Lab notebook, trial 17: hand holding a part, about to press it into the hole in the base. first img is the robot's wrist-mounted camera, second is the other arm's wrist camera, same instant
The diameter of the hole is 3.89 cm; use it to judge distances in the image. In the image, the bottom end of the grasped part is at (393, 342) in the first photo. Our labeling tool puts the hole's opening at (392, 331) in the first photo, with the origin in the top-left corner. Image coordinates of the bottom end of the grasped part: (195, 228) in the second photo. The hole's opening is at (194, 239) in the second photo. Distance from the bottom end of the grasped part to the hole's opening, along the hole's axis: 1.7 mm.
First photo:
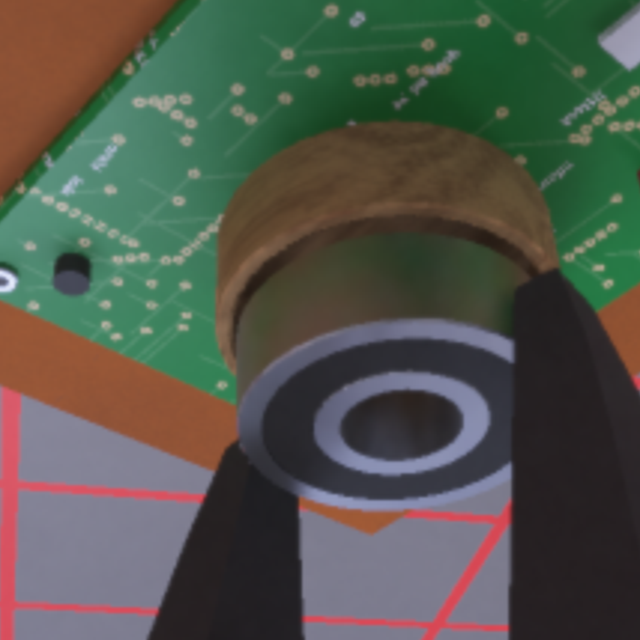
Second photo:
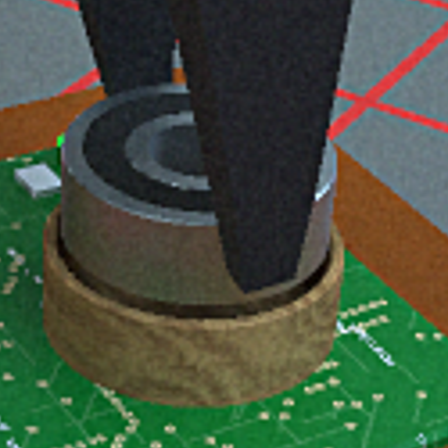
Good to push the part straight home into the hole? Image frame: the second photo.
Yes. It's lined up and straight, so slide it straight in.

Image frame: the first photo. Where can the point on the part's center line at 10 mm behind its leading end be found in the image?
(400, 408)

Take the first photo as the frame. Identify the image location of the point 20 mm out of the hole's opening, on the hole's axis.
(406, 467)

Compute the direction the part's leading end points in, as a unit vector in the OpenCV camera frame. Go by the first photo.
[-0.08, -0.81, 0.58]

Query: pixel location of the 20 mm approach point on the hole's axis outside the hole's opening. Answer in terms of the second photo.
(202, 112)

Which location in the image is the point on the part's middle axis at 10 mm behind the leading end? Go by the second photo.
(199, 166)

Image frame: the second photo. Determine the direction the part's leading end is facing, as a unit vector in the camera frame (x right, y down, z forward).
[-0.07, 0.74, 0.67]

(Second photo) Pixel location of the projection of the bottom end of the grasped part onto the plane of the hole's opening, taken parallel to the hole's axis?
(194, 239)

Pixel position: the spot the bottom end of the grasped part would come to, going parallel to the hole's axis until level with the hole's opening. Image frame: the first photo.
(392, 331)
